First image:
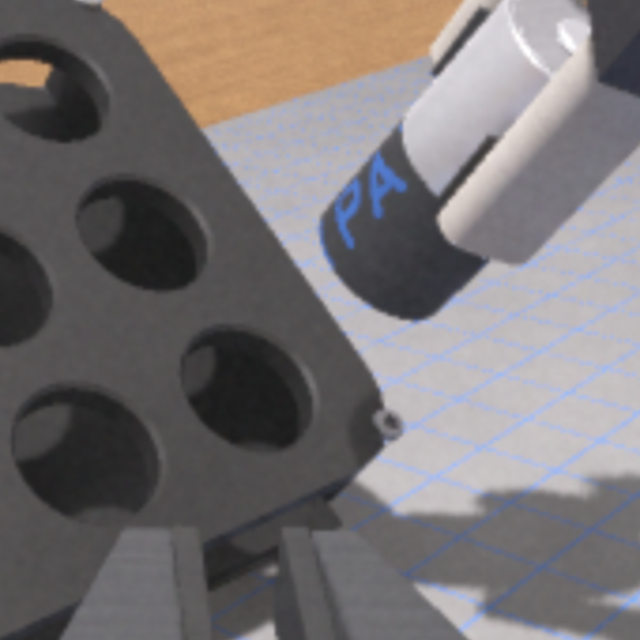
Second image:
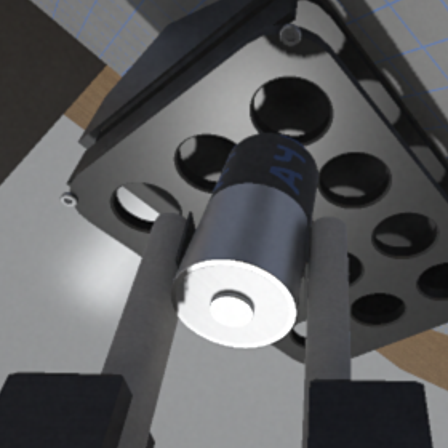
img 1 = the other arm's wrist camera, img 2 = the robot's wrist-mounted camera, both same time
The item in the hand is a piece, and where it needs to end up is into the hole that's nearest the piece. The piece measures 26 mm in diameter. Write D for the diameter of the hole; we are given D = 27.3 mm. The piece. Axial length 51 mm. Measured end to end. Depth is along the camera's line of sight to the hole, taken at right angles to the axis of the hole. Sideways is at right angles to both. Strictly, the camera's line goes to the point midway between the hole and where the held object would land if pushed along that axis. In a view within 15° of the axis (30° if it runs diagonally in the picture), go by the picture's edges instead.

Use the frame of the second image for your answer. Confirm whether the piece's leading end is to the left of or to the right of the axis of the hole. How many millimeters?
left, 3.6 mm
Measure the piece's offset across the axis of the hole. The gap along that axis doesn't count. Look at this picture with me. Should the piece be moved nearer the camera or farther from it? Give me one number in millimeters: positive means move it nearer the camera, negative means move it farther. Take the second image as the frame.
-5.9 mm
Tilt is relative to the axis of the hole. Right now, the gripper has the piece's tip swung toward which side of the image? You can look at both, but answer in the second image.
Right
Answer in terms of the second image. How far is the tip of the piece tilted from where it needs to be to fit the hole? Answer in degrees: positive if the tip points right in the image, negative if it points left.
+5°
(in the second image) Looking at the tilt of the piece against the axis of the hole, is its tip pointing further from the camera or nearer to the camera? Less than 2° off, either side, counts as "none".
further
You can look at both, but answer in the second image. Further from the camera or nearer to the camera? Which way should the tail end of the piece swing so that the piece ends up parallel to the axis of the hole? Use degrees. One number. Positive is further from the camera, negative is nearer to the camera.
6
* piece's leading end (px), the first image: x=382, y=260
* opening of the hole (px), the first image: x=250, y=387
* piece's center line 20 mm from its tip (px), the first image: x=454, y=183
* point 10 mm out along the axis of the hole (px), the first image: x=273, y=358
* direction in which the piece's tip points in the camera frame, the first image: [-0.45, 0.52, 0.73]
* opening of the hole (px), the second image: x=291, y=113
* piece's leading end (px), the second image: x=272, y=173
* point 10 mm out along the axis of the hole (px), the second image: x=289, y=130
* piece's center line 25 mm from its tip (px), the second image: x=256, y=229
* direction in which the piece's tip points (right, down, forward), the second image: [0.09, -0.60, 0.79]
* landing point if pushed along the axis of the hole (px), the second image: x=282, y=97
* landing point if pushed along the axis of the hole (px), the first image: x=281, y=383
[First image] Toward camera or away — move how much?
5.6 mm toward the camera.
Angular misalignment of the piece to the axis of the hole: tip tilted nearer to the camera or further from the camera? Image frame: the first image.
nearer
